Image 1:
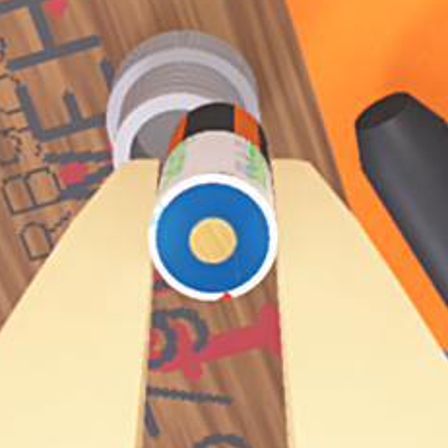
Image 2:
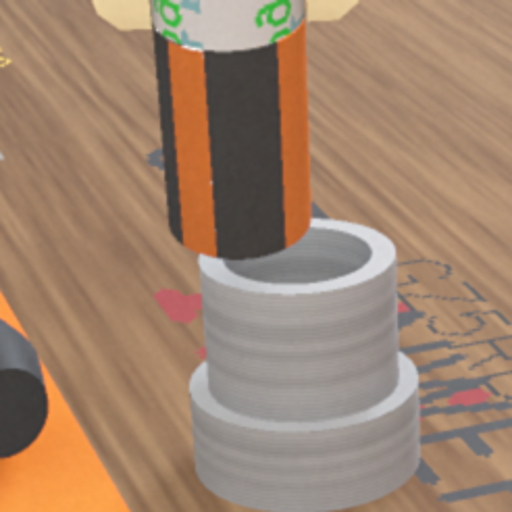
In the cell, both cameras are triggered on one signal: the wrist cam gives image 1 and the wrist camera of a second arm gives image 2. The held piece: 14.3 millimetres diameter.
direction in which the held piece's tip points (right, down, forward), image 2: [0.00, 0.76, 0.65]
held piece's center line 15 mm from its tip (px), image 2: (232, 90)
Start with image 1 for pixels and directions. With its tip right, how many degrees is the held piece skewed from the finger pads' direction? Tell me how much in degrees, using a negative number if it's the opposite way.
1
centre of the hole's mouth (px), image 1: (180, 156)
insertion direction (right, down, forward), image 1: [0.00, -0.36, 0.93]
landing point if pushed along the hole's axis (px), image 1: (218, 136)
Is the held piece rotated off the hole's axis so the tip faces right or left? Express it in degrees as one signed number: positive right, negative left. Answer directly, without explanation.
1
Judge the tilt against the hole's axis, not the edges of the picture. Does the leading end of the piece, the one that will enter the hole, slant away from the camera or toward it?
away
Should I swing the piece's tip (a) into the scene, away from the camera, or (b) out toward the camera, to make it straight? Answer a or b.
b
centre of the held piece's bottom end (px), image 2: (240, 222)
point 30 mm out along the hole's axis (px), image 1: (174, 248)
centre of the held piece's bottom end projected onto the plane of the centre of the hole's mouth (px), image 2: (243, 269)
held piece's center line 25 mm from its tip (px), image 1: (215, 188)
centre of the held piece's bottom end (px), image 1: (218, 150)
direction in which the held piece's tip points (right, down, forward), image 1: [0.01, -0.16, 0.99]
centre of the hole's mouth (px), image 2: (297, 254)
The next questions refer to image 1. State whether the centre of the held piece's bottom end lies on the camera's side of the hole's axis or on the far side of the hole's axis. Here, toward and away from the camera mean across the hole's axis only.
camera's side
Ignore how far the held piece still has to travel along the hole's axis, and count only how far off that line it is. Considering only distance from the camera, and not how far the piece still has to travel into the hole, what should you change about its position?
Move it farther from the camera
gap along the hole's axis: 0.51 cm
